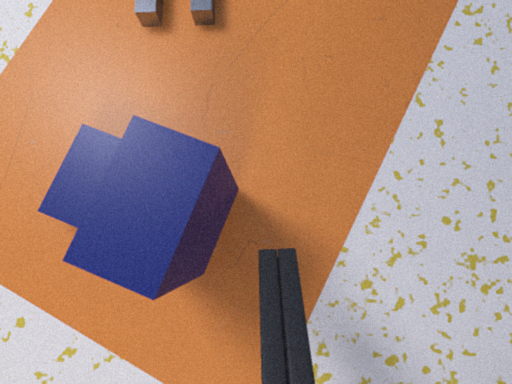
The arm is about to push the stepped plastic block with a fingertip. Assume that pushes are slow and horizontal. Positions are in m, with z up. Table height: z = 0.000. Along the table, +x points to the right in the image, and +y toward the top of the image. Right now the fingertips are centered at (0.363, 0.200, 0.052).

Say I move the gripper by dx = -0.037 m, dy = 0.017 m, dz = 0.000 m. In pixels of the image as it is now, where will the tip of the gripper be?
(173, 216)

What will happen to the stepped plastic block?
It slides along with almost no turn.
